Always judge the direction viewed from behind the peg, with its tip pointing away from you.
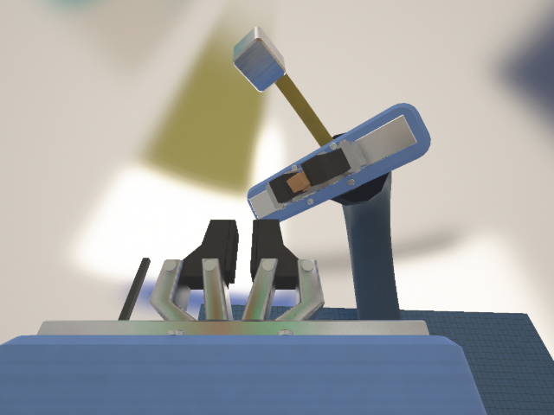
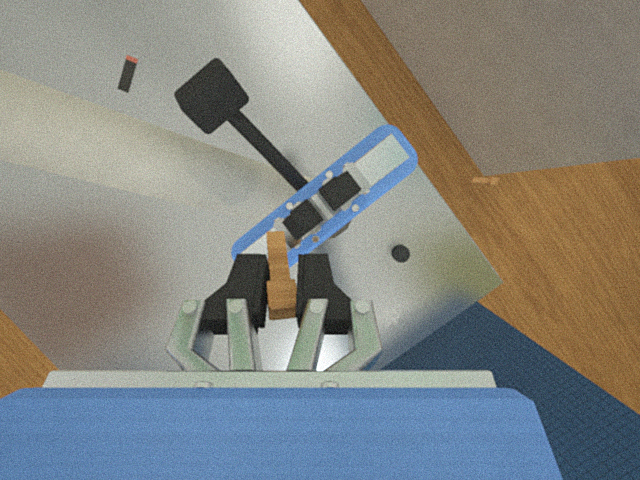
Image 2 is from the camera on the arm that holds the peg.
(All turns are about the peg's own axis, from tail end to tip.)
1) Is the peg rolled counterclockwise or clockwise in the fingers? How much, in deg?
7 degrees clockwise
